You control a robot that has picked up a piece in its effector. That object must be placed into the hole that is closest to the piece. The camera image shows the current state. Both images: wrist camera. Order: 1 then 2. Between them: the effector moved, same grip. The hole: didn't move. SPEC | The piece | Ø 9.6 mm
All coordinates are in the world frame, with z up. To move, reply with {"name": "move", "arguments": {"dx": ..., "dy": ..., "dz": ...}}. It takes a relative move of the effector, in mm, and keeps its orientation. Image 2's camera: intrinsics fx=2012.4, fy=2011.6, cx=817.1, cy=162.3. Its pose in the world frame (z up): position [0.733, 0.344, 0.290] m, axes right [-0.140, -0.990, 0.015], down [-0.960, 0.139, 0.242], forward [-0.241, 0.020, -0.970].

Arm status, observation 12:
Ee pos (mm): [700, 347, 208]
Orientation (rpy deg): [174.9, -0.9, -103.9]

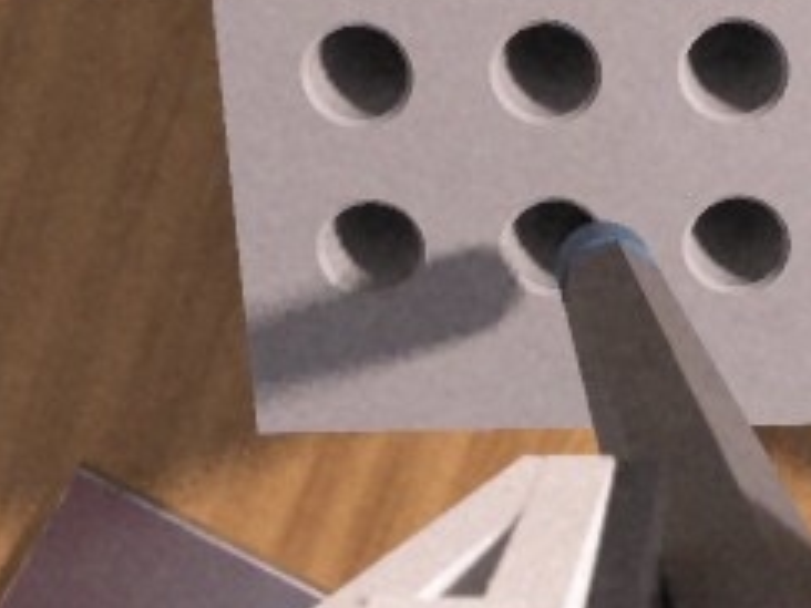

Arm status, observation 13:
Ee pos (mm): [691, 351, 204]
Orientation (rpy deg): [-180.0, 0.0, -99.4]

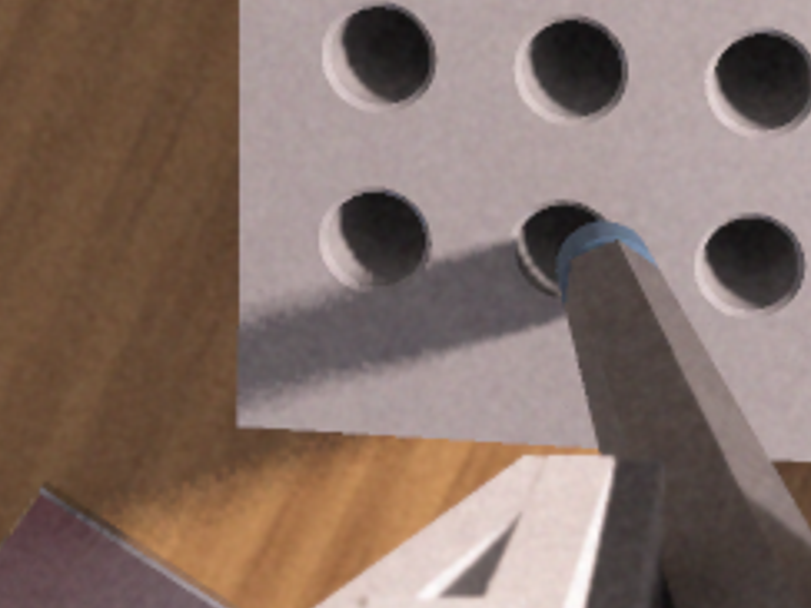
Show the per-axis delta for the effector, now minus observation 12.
[-9, 4, -4]

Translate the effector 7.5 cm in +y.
{"name": "move", "arguments": {"dx": 0, "dy": 75, "dz": 0}}
